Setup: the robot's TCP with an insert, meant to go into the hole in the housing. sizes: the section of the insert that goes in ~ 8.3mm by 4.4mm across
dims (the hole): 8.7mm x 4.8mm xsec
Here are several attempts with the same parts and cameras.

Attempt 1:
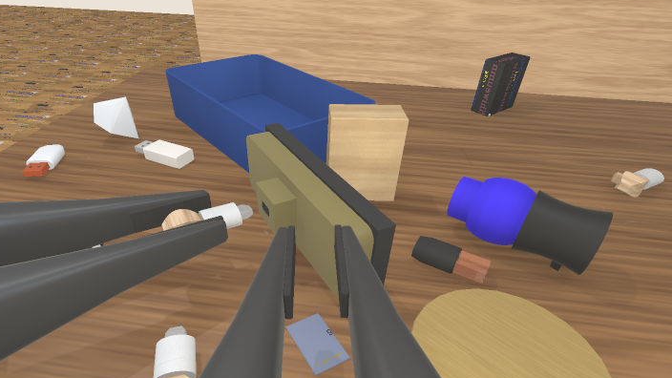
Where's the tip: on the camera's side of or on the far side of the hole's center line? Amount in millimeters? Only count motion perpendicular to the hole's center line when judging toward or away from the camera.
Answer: 0.9 mm to the far side

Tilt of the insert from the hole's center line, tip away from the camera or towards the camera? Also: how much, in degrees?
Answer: 0°

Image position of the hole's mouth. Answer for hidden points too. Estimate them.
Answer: (265, 208)

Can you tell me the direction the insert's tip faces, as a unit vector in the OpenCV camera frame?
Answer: [0.88, -0.29, 0.38]

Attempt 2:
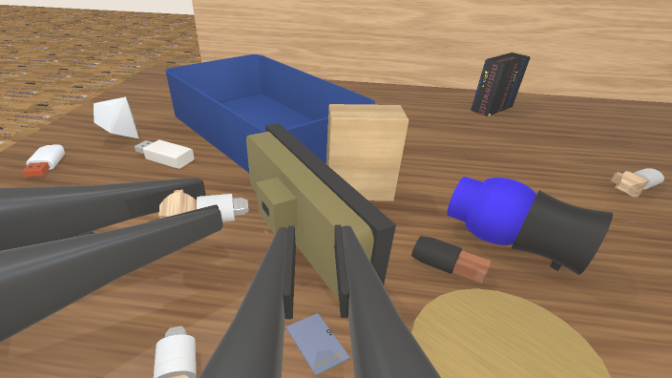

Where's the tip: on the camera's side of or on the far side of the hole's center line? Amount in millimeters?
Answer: 1.7 mm to the far side

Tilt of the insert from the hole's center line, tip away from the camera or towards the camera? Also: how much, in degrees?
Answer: 15° towards

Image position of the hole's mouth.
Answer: (265, 208)

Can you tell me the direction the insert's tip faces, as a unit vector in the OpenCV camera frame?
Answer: [0.98, -0.11, 0.15]

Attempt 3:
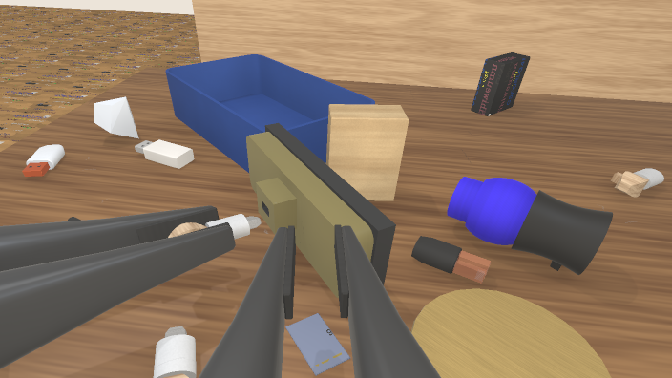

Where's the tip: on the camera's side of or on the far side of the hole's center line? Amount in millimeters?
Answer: 5.7 mm to the camera's side

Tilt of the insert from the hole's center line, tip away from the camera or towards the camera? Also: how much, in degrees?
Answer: 1° away

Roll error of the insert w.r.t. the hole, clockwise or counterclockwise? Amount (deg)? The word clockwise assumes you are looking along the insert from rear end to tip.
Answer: 22° counterclockwise

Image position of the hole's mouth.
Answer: (265, 208)

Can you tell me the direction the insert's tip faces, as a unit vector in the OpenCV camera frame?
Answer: [0.87, -0.29, 0.39]

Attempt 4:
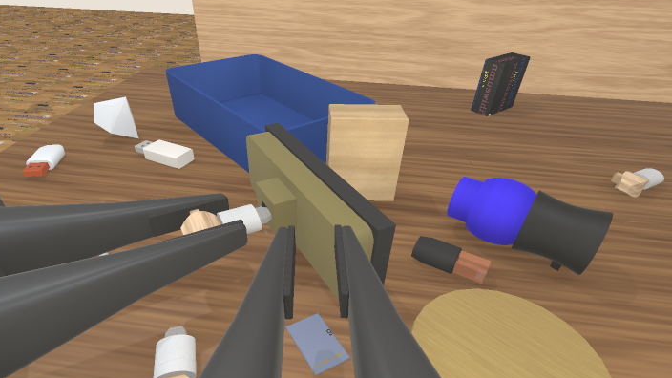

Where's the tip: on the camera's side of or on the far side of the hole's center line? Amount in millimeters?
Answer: 4.5 mm to the camera's side

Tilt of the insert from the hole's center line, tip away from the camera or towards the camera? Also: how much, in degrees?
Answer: 0°

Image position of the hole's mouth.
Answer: (265, 208)

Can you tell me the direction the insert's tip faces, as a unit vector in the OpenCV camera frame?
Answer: [0.88, -0.29, 0.38]

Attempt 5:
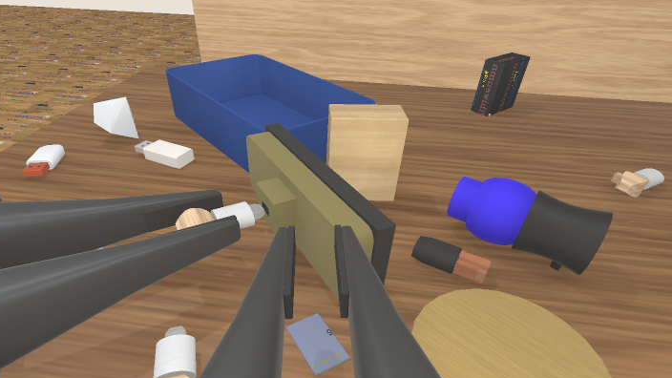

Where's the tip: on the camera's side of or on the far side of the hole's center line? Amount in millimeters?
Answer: 0.0 mm

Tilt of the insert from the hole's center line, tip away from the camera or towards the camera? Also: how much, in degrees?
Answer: 0°

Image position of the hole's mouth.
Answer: (265, 208)

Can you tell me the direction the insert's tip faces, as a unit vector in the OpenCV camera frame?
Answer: [0.88, -0.29, 0.38]

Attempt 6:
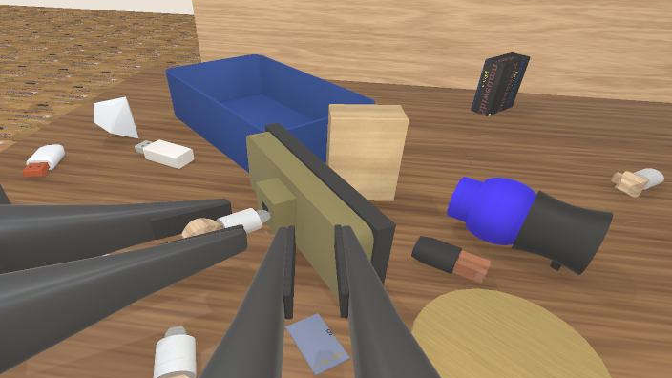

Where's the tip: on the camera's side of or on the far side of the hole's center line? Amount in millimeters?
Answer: 2.5 mm to the camera's side

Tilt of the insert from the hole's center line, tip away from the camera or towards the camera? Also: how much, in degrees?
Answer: 3° away

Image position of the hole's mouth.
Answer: (265, 208)

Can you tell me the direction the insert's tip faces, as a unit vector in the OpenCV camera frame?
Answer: [0.84, -0.34, 0.43]
